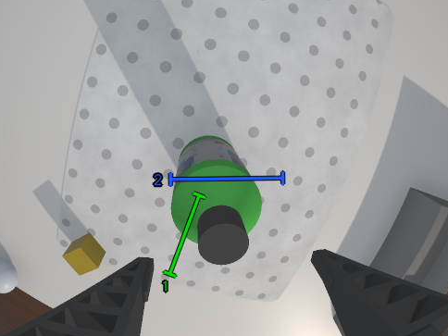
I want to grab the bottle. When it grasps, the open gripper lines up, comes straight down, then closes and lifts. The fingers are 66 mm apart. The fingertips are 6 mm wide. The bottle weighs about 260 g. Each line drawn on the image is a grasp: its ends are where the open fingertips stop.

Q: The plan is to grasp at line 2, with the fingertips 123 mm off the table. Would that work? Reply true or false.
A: false
